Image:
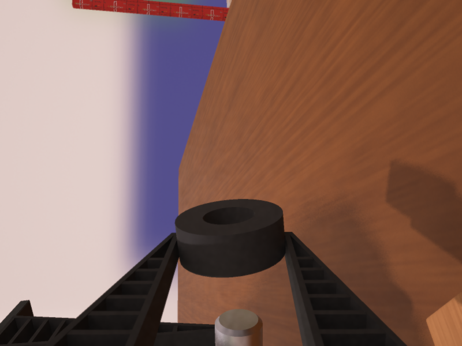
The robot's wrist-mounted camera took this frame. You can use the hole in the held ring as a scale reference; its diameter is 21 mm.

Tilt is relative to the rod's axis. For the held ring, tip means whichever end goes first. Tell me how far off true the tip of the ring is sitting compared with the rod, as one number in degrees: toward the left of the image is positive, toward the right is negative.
-4°
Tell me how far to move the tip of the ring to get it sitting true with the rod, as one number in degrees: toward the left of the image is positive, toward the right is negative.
4°
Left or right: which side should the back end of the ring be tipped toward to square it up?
Right
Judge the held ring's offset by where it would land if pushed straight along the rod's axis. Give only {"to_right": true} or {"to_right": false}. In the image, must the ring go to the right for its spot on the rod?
{"to_right": true}
